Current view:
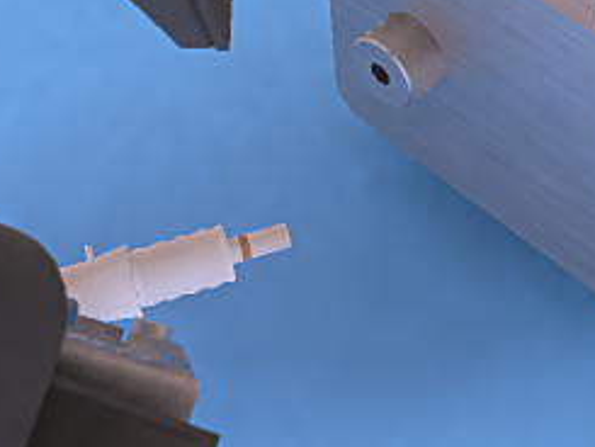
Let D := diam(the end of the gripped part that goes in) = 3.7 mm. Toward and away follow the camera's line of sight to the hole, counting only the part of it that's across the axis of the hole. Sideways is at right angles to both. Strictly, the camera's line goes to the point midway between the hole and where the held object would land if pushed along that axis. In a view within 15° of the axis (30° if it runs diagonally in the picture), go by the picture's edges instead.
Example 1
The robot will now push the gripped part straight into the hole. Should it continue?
No. Tilt the gripped part's back end 23.7 deg down in the image and 13.2 deg closer to the camera, pivoting on its tip. Move the gripped part 10.0 mm up in the image and 6.6 mm closer to the camera. Then slide it straight in.
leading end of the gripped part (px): (287, 234)
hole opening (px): (380, 74)
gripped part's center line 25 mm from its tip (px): (121, 283)
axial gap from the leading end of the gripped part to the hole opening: 26.0 mm
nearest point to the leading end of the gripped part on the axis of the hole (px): (256, 172)
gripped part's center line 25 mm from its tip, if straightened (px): (155, 347)
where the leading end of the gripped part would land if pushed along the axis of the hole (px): (405, 134)
